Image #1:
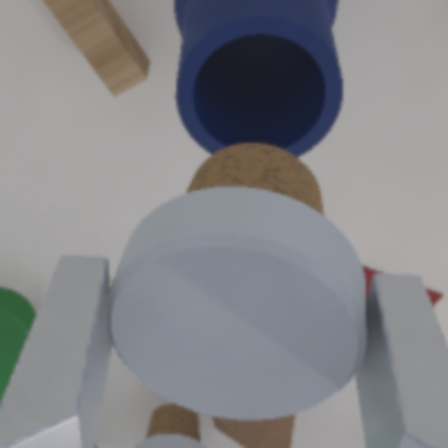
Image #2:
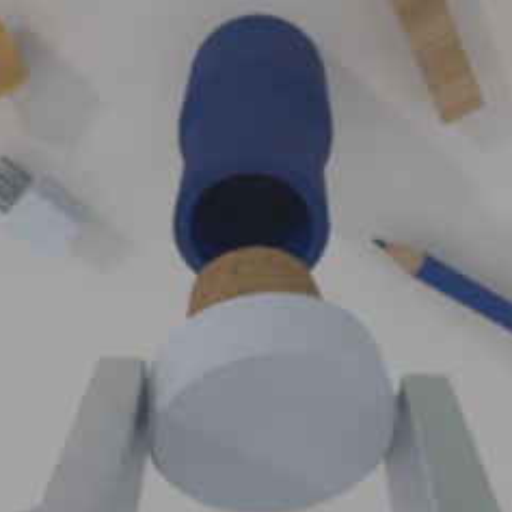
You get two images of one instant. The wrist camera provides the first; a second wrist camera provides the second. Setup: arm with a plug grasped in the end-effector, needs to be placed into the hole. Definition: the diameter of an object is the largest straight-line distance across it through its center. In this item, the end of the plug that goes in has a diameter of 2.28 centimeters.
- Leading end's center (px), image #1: x=255, y=200
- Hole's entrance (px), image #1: x=258, y=97
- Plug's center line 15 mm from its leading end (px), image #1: x=244, y=266
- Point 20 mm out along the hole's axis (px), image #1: x=261, y=162
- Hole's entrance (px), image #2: x=250, y=230
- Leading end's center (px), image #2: x=253, y=301
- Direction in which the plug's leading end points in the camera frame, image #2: [-0.07, -0.67, 0.74]
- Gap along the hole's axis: 25.8 mm
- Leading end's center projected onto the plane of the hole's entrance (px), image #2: x=256, y=216
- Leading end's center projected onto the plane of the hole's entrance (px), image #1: x=252, y=112
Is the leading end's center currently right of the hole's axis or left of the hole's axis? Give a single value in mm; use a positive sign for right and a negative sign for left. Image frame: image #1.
-1.2
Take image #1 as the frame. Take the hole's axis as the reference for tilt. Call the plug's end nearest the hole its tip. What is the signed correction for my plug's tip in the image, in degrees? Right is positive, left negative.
-6°
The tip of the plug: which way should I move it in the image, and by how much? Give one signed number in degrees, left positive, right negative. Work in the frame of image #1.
6°
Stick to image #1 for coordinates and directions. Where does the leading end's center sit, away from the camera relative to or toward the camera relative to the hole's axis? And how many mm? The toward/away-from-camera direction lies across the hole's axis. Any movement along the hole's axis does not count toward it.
2.8 mm away
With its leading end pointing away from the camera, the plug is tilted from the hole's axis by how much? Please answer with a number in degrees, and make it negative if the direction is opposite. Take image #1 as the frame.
1
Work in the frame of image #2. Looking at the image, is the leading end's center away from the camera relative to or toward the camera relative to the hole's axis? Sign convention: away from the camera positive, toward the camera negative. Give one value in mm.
-2.9
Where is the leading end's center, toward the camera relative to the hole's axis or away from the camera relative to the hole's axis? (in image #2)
Toward
